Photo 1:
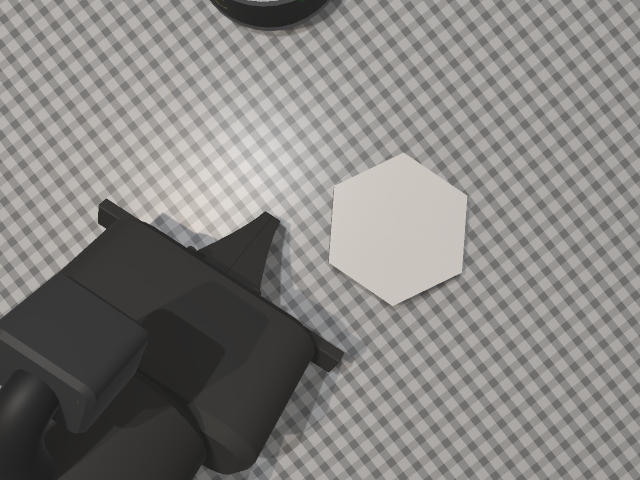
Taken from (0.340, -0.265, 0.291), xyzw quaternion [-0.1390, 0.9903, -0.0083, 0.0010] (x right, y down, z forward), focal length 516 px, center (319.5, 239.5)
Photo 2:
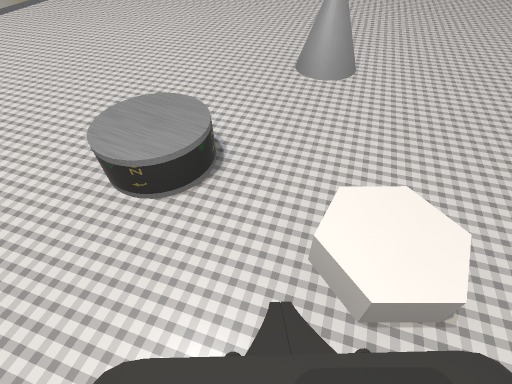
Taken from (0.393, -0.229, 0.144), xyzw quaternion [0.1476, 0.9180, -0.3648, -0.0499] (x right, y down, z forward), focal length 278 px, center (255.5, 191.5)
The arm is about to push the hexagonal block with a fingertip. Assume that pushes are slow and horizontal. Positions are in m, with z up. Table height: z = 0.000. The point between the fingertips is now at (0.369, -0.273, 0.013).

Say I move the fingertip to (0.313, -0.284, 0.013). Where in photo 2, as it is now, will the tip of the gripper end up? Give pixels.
(372, 255)

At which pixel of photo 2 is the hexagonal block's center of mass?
(384, 247)

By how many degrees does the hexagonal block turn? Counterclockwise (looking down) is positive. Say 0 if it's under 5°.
0
